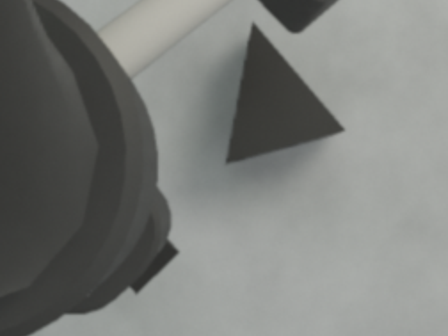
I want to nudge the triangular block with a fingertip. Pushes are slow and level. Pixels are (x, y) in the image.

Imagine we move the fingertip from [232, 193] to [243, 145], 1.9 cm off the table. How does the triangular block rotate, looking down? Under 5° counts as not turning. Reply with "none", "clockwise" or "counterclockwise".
clockwise
